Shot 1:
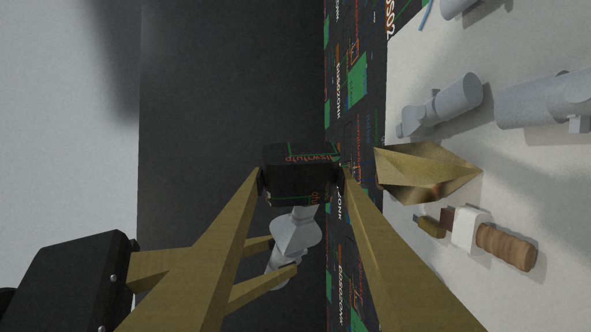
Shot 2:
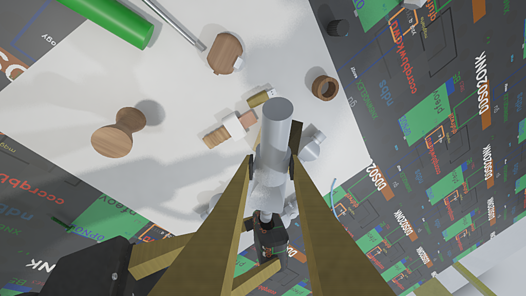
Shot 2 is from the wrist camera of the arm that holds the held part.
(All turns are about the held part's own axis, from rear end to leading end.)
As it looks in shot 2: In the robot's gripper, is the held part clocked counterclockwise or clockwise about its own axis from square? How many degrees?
clockwise, 8.5 degrees

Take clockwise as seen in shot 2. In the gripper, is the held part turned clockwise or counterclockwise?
clockwise
